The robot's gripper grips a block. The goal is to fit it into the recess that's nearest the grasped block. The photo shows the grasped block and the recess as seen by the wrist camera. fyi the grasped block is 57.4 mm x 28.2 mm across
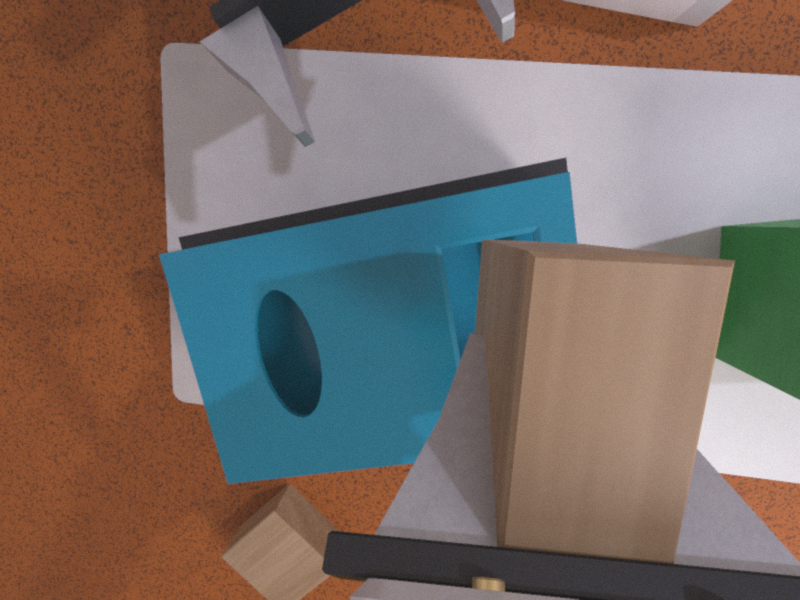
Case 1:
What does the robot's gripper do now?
Roll the block 13 deg counterclockwise, as seen from its rear end. Shift the block 2 mm left and 3 mm down in the image. Then slide it straight in.
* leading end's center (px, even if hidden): (521, 336)
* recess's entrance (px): (499, 323)
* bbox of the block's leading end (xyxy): [470, 242, 577, 424]
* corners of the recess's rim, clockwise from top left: (441, 249), (534, 232), (554, 393), (468, 404)
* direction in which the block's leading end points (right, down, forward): [0.09, -0.18, 0.98]
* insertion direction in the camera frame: [0.10, -0.20, 0.98]
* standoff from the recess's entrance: 29 mm
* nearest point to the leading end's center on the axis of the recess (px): (512, 346)
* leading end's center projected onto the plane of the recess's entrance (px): (505, 314)
